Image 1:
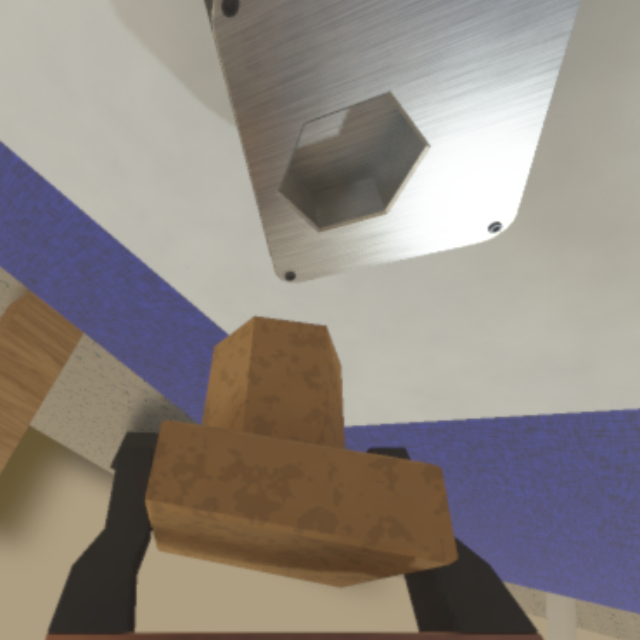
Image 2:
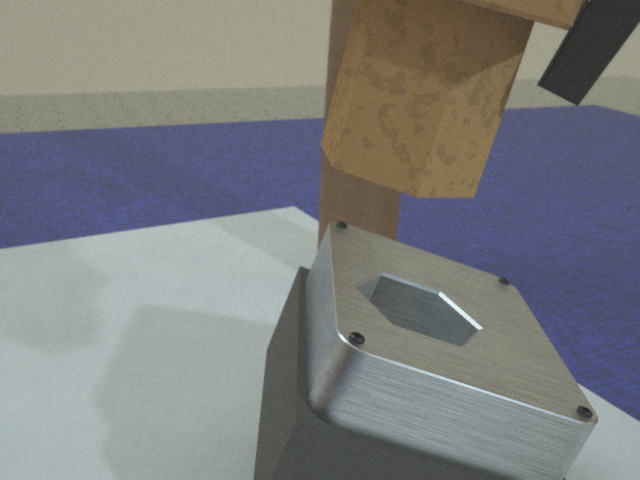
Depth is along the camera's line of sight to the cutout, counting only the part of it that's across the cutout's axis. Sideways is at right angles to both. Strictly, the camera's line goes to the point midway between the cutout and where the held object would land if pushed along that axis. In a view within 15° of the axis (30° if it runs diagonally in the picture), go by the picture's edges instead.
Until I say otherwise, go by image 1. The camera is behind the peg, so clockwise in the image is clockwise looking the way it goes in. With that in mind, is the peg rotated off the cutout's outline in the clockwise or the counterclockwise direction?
It's rotated off in the clockwise direction.
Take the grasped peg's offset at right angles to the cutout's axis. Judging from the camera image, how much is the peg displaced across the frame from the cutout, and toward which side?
30.2 mm toward the left
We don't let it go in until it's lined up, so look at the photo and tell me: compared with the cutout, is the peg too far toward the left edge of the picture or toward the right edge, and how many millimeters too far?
Toward the left edge, 30.2 mm
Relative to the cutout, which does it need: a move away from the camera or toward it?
toward
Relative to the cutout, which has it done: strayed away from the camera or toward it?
away
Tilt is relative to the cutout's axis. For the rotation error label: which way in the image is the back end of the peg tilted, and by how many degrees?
Left, 6°
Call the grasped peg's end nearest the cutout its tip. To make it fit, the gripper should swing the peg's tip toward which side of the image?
Left
